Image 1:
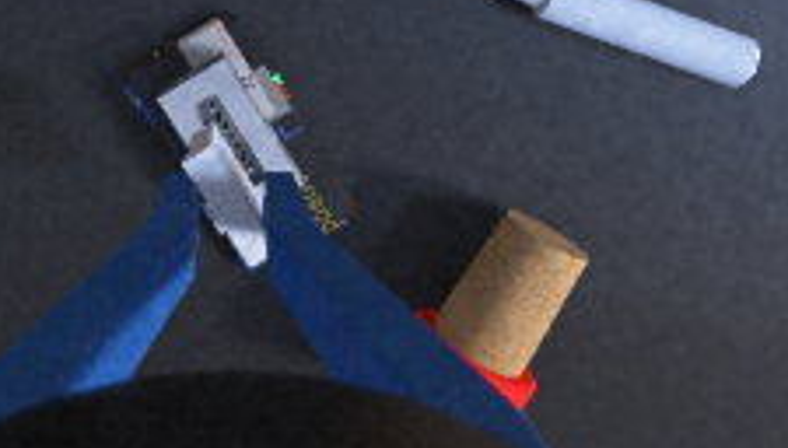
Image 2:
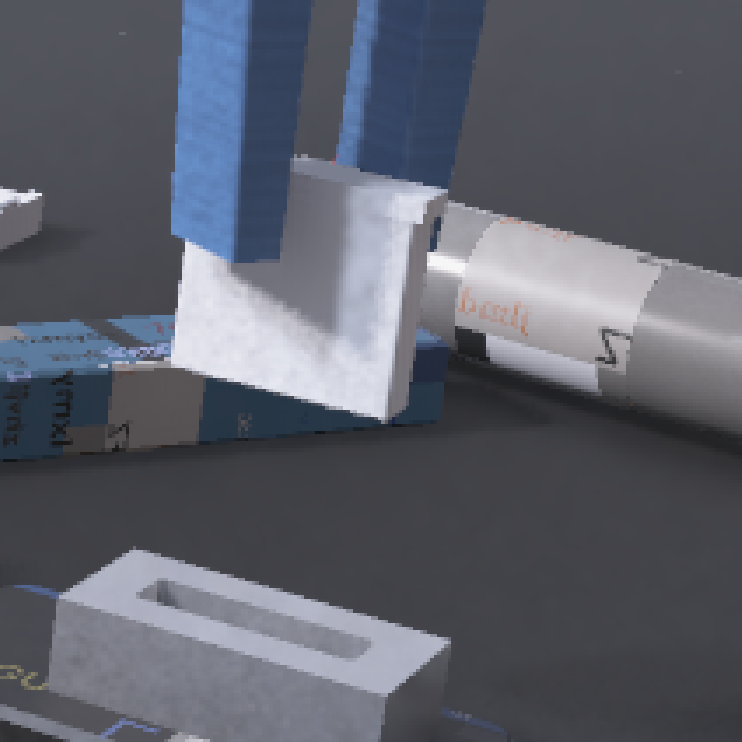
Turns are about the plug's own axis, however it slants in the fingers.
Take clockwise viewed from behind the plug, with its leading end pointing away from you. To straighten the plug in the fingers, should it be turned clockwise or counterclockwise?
clockwise

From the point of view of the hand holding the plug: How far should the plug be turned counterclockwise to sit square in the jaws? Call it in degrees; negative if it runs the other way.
-32

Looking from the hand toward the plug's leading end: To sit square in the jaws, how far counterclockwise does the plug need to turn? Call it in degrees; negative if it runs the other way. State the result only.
-32

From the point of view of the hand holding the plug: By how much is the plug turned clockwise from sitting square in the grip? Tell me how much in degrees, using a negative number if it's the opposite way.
-32
